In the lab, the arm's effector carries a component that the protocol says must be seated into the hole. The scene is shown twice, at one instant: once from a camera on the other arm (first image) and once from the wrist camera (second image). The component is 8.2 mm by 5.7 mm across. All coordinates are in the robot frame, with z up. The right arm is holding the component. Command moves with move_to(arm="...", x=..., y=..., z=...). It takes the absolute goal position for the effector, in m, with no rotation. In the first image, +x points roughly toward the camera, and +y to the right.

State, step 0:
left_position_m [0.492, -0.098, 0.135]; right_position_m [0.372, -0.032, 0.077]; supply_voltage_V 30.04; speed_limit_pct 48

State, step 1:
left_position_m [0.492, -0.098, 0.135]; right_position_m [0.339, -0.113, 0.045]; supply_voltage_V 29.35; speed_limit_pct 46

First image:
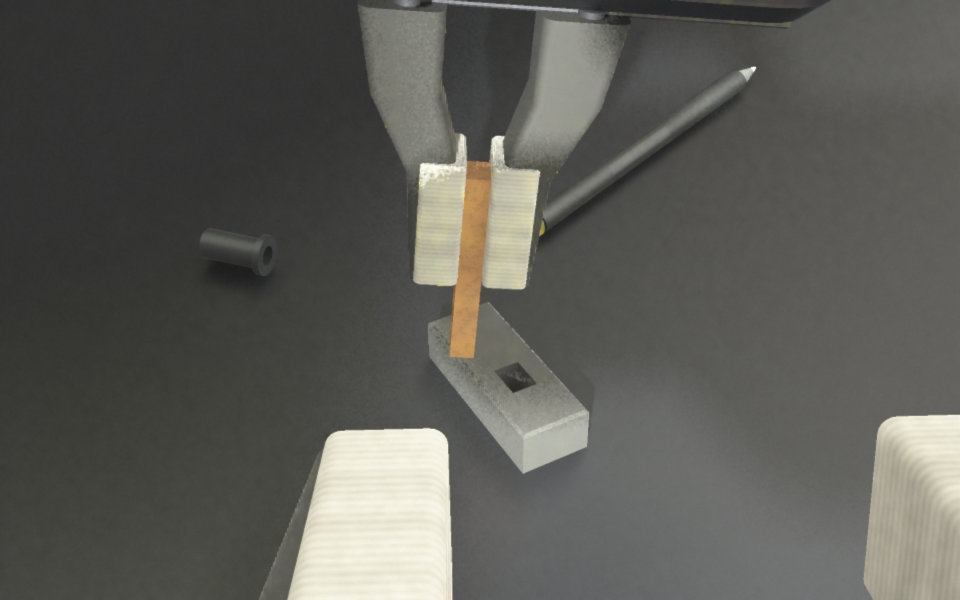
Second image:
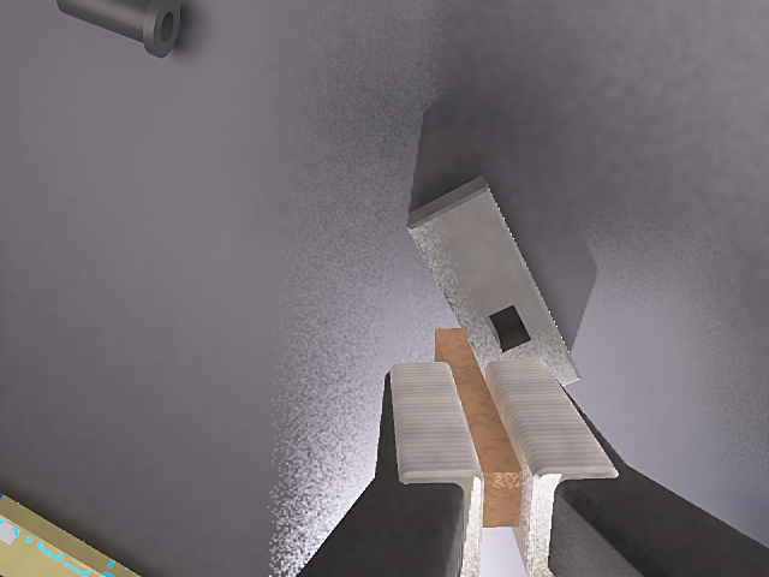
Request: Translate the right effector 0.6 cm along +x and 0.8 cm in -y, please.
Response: move_to(arm="right", x=0.345, y=-0.121, z=0.045)
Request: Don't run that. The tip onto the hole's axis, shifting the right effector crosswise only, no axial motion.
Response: move_to(arm="right", x=0.339, y=-0.100, z=0.045)
